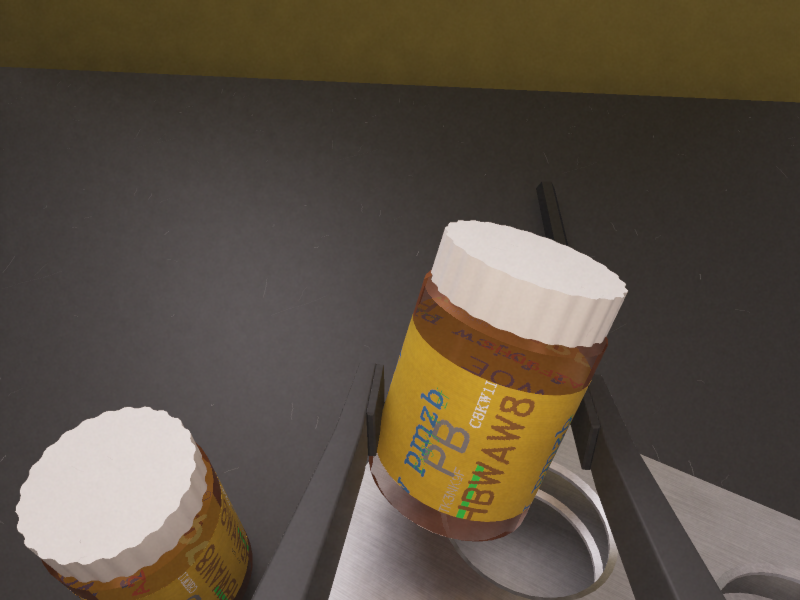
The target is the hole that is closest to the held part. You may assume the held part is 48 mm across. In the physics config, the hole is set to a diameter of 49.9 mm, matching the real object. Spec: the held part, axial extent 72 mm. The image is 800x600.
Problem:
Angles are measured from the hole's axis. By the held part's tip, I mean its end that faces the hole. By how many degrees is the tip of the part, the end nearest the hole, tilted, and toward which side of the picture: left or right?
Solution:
6° to the left

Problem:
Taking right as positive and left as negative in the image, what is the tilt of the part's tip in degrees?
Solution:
-6°

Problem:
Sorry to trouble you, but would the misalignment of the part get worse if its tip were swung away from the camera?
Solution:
No

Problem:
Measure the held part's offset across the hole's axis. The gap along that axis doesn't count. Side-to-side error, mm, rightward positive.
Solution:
-25.6 mm

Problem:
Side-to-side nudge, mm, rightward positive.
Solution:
25.6 mm

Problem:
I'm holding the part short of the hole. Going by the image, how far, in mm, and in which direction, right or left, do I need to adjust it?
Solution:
25.6 mm, right
